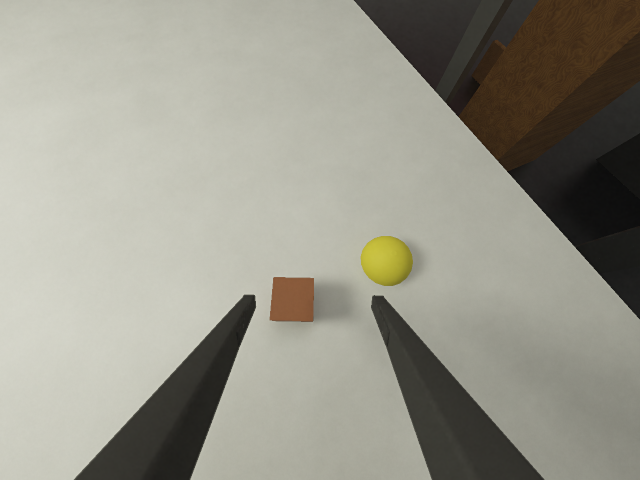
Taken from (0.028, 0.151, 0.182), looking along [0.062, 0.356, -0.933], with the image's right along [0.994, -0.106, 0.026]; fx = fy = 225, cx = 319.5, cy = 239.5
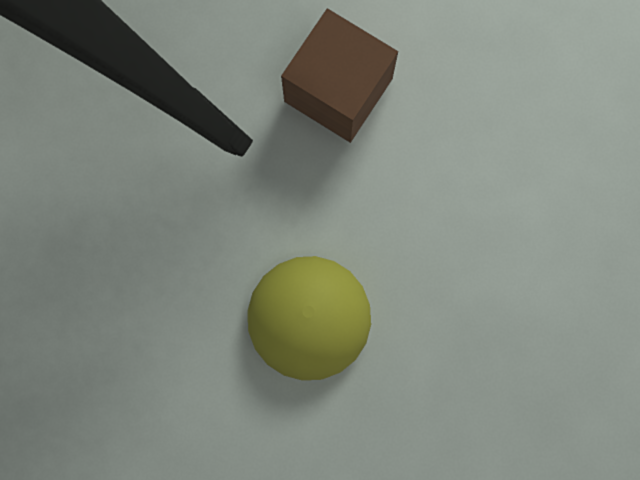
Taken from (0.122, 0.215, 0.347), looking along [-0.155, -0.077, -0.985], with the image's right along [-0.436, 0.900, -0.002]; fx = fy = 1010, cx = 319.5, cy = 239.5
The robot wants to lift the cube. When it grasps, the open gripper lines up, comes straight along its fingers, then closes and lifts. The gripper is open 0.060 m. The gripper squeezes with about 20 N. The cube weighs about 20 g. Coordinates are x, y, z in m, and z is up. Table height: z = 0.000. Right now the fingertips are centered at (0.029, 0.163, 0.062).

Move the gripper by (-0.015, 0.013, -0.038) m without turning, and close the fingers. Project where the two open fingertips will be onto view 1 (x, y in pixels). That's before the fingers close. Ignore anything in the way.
(247, 290) and (334, 290)

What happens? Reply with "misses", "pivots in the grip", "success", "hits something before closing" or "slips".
success

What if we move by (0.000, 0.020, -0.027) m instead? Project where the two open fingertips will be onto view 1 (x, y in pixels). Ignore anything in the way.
(265, 274) and (356, 275)

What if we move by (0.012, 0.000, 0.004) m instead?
(278, 297) and (396, 298)
